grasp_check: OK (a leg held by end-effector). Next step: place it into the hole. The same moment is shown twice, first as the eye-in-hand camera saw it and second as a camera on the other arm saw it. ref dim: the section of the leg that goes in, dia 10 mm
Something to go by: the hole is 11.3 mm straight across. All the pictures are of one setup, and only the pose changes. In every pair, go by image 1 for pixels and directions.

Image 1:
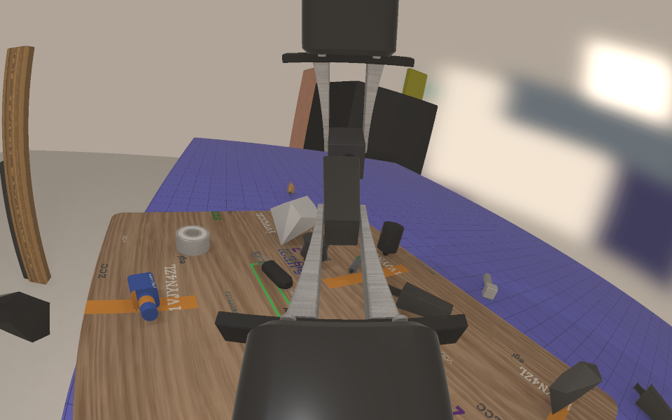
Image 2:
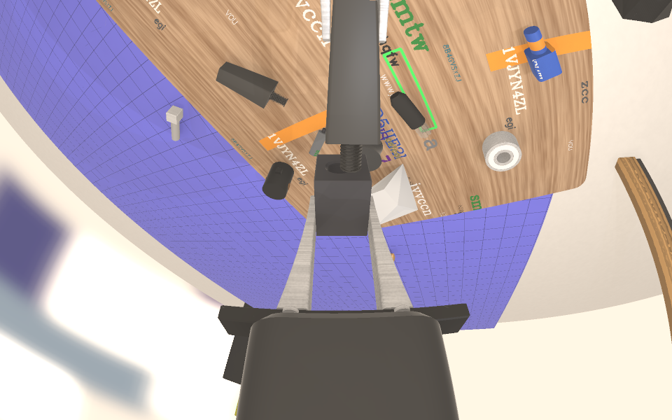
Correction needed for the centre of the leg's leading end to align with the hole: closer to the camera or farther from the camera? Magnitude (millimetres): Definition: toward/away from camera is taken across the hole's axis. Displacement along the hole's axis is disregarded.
Farther, 2 mm
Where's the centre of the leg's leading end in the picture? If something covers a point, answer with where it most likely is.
(340, 159)

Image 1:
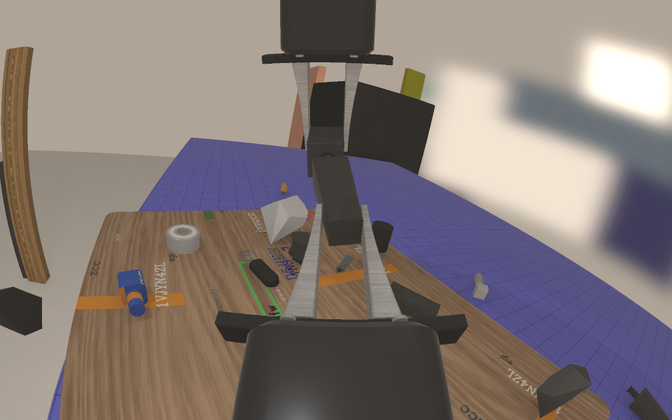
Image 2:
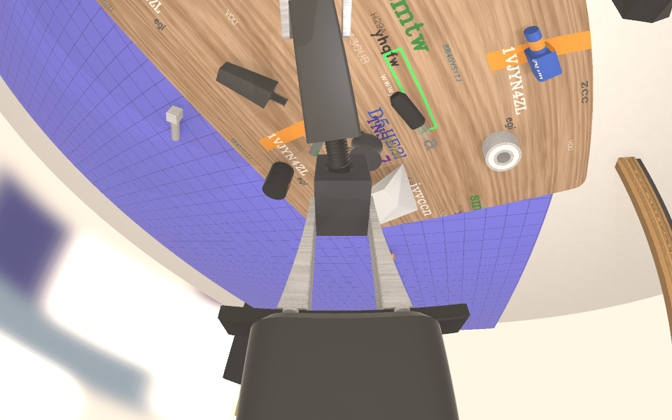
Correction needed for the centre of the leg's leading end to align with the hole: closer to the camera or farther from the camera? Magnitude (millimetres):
Farther, 2 mm
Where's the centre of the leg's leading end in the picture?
(327, 160)

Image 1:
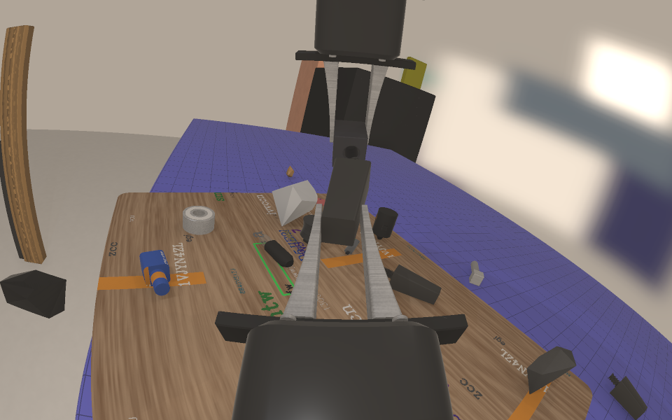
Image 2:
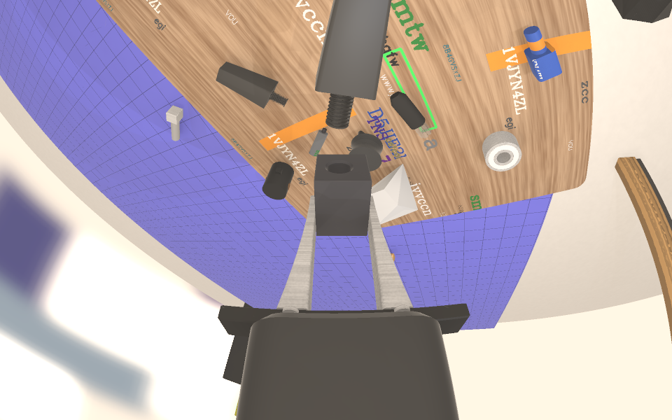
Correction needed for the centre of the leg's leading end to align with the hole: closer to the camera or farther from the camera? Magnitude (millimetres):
Farther, 4 mm
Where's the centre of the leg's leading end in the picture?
(355, 163)

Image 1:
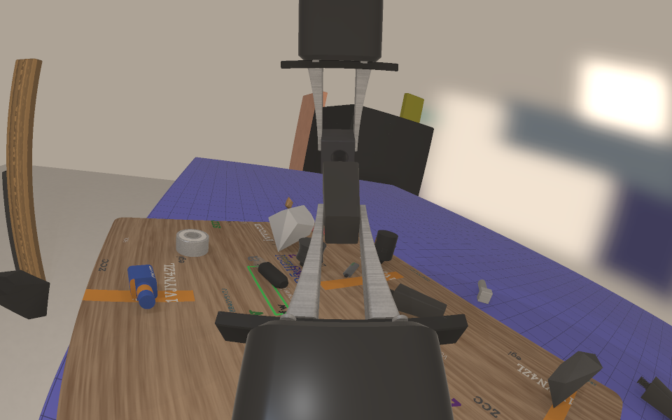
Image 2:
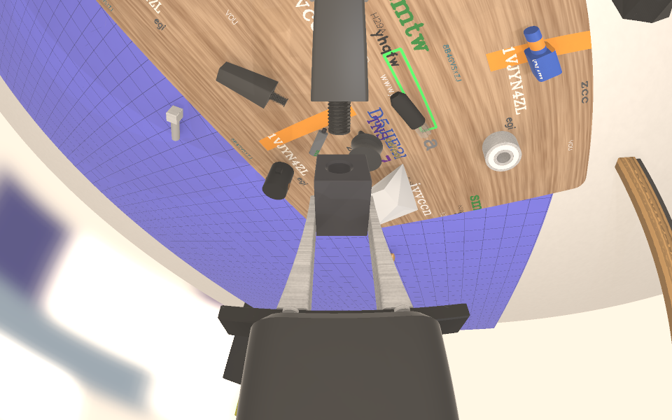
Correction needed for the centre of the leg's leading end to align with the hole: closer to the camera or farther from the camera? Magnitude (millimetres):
0 mm
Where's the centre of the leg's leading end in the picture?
(340, 167)

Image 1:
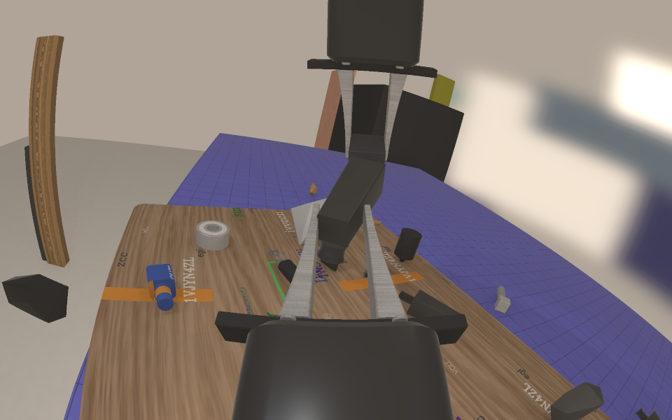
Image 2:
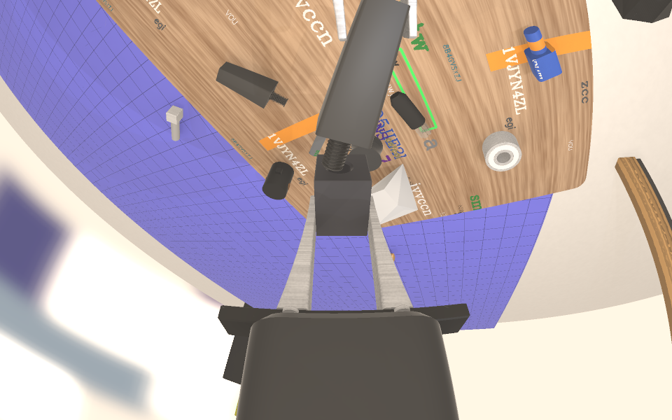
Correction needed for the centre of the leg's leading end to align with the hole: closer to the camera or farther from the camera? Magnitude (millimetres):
Farther, 6 mm
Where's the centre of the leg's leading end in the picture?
(373, 164)

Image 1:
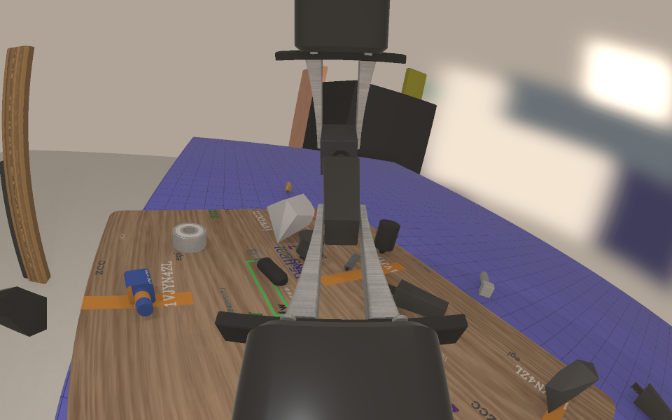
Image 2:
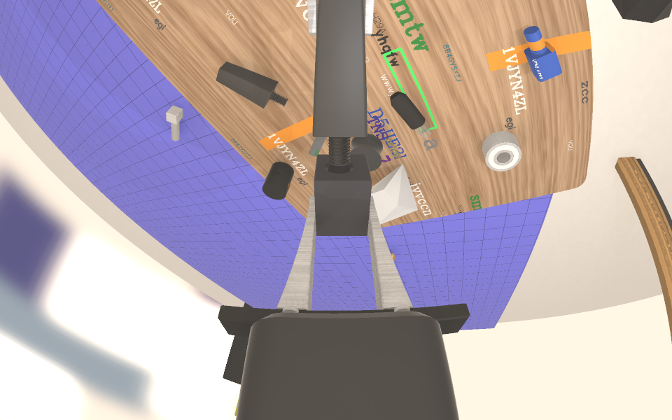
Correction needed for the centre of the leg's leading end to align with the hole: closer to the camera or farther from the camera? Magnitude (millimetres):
0 mm
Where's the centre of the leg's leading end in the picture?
(340, 160)
